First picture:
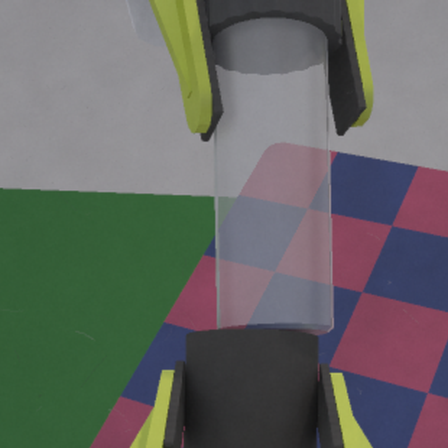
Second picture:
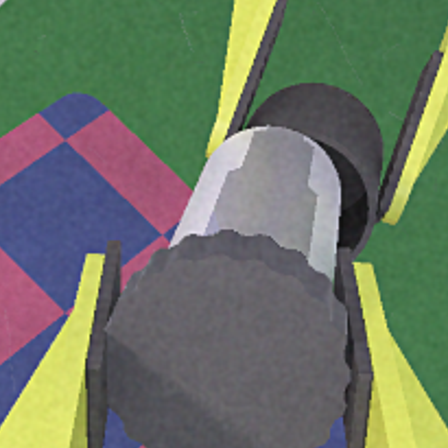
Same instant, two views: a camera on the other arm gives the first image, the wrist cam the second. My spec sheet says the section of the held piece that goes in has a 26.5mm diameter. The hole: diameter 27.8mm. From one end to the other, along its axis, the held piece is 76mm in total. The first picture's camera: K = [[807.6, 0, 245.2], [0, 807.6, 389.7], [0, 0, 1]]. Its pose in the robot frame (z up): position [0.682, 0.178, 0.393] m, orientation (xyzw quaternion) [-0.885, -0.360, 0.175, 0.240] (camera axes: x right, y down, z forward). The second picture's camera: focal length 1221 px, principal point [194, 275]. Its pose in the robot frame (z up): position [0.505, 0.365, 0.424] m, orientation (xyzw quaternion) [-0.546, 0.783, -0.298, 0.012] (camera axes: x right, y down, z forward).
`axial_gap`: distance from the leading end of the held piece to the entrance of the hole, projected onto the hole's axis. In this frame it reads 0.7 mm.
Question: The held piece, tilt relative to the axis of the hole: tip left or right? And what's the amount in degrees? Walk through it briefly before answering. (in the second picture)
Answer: Tip at [270, 193]
50 mm back along its center line: [243, 296]
If it were straight, that would be at [228, 298]
The difference has a component of 12.8 px right
At about 6.67 px/mm, that's 12.8 / 6.67 = 1.9 mm
Its tail end leans asin(1.9 / 50) = 2° that way, so its tip points left
So: 2° left

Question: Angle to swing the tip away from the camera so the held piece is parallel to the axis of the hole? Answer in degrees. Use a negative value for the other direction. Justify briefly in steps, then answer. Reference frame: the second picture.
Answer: If it were straight, the held piece would be seen about 20° from end-on
It's seen about 19° from end-on
Its tail end leans 20 - 19 = 1° toward the camera, so its tip points away from the camera
So: -1

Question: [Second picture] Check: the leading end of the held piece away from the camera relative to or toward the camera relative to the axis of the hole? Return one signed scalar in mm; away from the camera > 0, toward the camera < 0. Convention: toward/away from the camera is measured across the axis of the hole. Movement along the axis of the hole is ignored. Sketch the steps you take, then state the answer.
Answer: The second picture: tip at [270, 193], hole at [294, 207]
The first picture: tip at [275, 333], hole at [252, 336]
Let g be the gap along the axis, d the offset away from the second picture's camera, and s the offset to the right in the second picture
s ≈ -5.2 mm
In the second picture it looks -1.2 mm out along the axis: 0.34 g + 0.94 d + 0.03 s = -1.2
In the first picture it looks 0.8 mm out along the axis: 0.99 g - 0.11 d = 0.8
Solving: g = 0.7 mm, d = -1.3 mm
So: -1.3
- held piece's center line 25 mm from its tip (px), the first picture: [273, 224]
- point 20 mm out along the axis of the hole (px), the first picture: [253, 250]
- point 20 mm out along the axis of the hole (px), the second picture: [282, 245]
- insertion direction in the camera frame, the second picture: [0.18, -0.38, 0.91]
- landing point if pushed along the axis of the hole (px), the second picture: [270, 192]
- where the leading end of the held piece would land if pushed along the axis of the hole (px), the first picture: [275, 336]

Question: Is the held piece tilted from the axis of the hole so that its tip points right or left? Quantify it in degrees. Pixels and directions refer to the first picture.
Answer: 2° right

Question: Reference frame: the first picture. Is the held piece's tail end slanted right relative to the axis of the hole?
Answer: no
